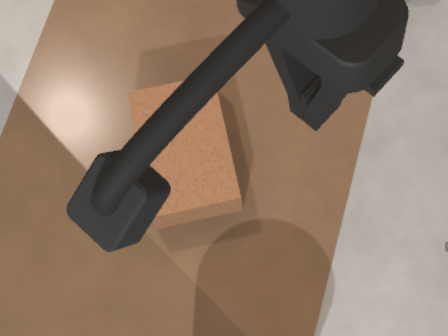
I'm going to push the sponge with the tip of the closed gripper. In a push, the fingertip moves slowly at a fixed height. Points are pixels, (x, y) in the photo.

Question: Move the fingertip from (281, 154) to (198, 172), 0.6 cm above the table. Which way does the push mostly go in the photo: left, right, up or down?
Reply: left

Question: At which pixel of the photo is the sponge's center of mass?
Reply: (185, 150)

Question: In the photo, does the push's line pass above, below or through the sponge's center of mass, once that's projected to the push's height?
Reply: Below it

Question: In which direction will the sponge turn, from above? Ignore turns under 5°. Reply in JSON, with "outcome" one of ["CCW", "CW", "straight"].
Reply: {"outcome": "CW"}
